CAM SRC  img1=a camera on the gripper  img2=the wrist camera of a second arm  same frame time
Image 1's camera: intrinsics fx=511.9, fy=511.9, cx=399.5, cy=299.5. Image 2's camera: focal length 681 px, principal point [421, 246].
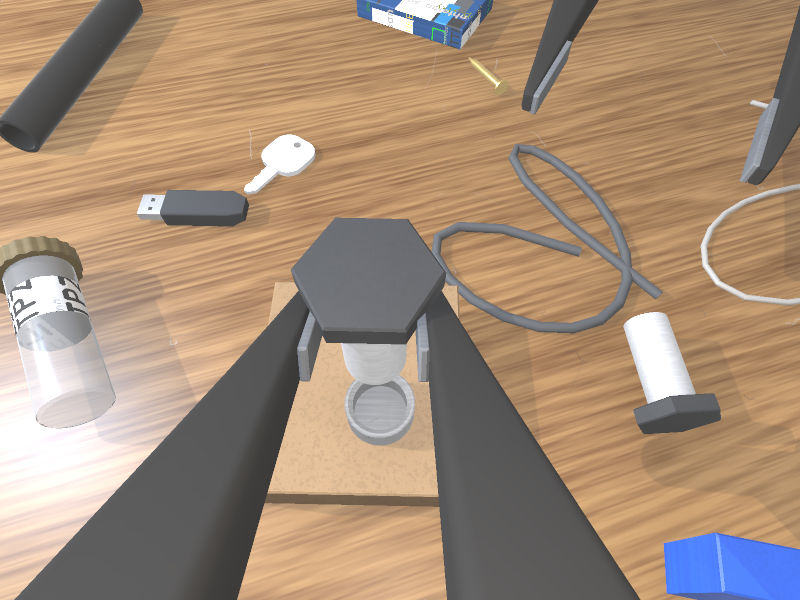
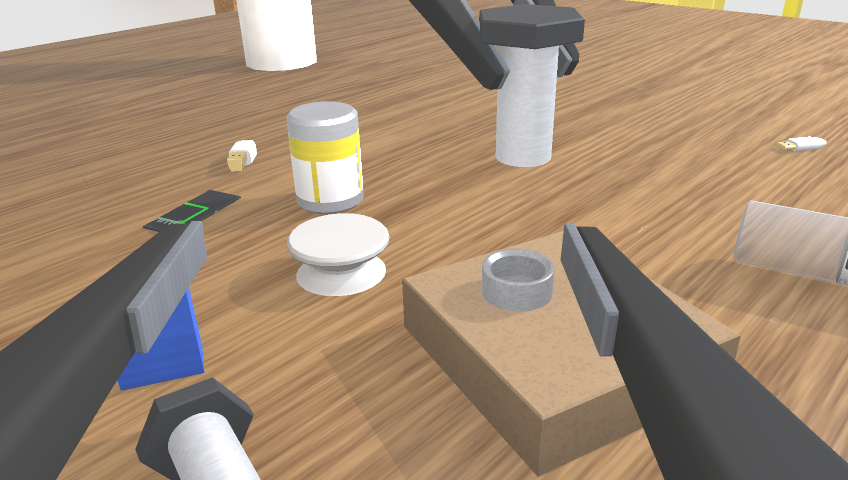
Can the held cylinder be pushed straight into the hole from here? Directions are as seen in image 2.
Yes. It's lined up and straight, so guide it straight in.
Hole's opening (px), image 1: [379, 401]
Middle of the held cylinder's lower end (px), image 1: [375, 355]
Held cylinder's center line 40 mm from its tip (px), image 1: [368, 273]
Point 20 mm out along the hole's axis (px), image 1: [377, 379]
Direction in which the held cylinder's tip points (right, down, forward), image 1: [-0.01, 0.51, 0.86]
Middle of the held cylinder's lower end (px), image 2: [523, 156]
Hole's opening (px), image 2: [518, 265]
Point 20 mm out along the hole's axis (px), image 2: [520, 209]
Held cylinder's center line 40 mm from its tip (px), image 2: [529, 17]
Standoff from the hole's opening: 37.6 mm
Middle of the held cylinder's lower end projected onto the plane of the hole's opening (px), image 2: [518, 265]
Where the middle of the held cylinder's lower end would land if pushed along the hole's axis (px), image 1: [379, 402]
